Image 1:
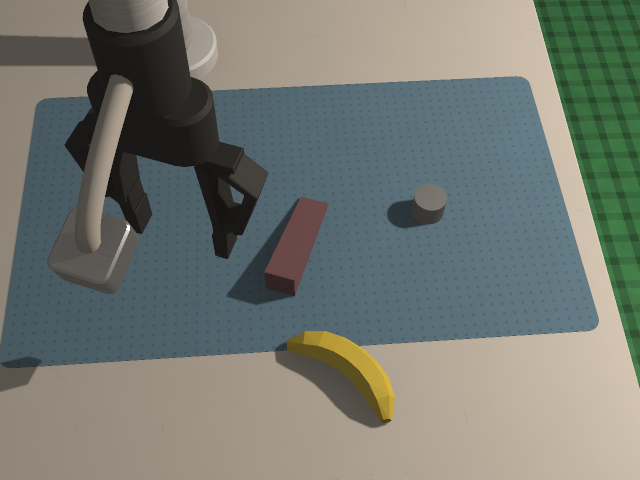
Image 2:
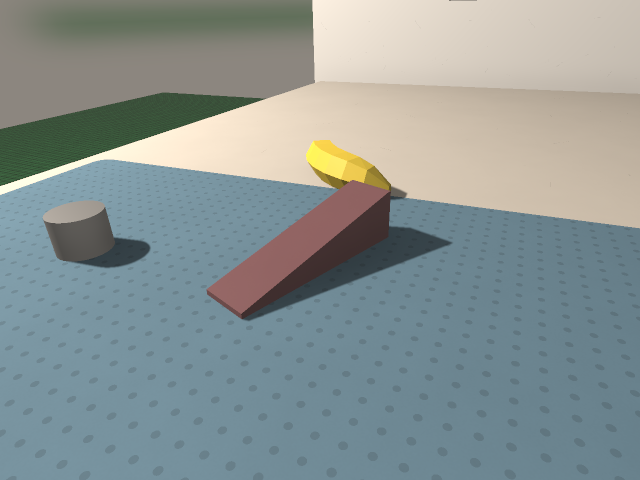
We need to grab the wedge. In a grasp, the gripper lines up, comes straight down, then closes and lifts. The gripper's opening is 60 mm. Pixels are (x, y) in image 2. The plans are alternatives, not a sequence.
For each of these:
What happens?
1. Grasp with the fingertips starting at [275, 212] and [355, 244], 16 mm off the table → It's held firmly, and lifts cleanly.
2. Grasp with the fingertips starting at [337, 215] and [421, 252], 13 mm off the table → A finger hits the wedge on the way in.
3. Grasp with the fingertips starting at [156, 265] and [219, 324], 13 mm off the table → The fingers miss it, and close on air.
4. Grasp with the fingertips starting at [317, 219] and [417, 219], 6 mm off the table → It slips out as the fingers close.
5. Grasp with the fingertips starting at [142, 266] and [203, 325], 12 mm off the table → The fingers miss it, and close on air.
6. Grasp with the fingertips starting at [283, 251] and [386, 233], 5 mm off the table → A finger hits the wedge on the way in.
